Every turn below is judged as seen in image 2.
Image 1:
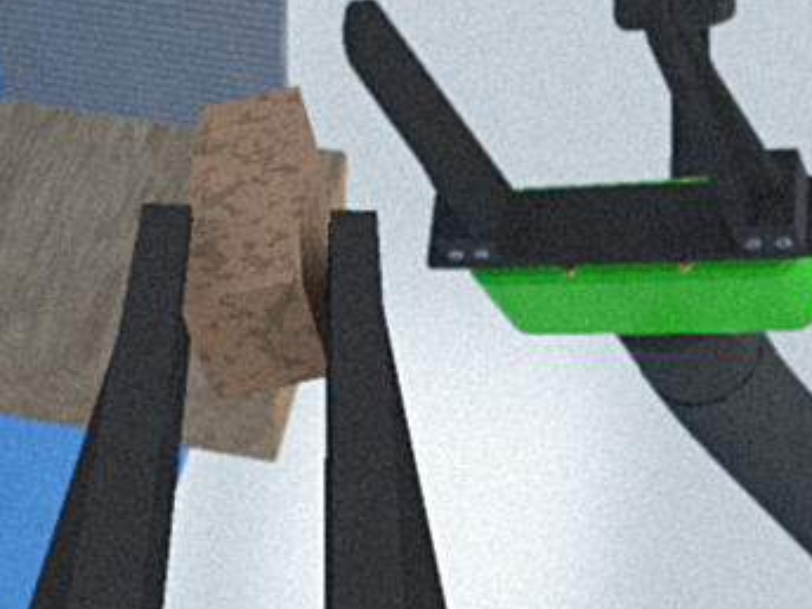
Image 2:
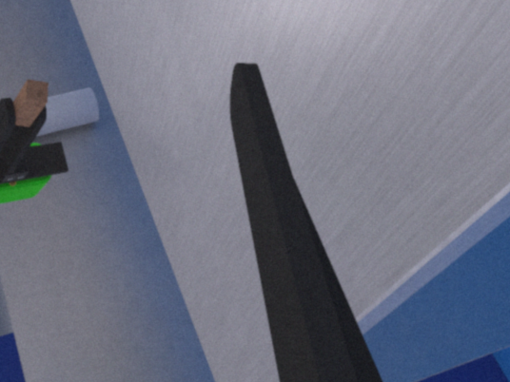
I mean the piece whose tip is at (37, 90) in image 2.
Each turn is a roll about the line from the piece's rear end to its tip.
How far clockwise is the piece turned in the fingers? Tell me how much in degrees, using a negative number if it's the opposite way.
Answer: +16
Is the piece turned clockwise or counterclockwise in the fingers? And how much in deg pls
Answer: 16 degrees clockwise
